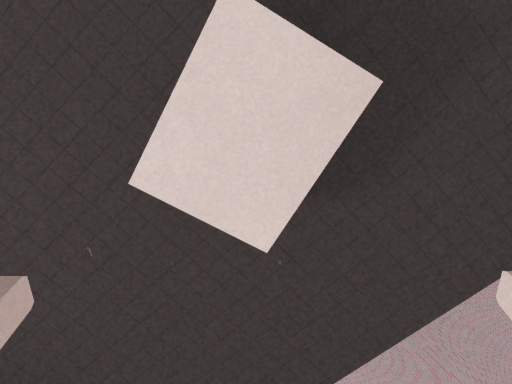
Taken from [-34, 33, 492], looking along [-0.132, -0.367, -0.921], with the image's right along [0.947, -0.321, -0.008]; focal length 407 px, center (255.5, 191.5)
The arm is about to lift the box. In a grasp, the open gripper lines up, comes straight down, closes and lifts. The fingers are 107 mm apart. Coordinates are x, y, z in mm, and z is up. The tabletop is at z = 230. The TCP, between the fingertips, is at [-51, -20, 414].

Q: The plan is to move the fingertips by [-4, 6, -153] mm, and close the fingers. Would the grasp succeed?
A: Yes

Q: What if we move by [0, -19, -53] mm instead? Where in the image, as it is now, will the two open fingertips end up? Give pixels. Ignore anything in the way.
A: [131, 241] and [425, 237]

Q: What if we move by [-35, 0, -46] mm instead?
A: [9, 234] and [320, 231]
